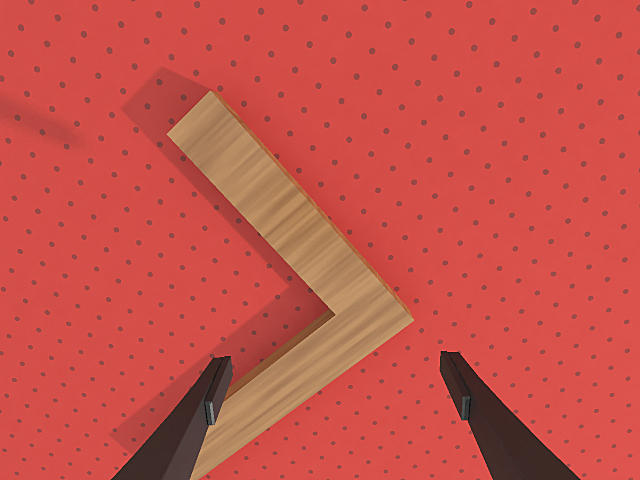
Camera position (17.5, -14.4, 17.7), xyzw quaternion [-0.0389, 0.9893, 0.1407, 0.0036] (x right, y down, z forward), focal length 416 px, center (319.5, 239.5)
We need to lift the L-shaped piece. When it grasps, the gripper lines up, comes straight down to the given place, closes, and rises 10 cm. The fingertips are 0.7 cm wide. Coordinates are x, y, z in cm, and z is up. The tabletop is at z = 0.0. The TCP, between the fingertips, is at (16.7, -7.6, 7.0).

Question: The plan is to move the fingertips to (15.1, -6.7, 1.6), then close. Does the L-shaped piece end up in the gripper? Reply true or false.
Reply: false
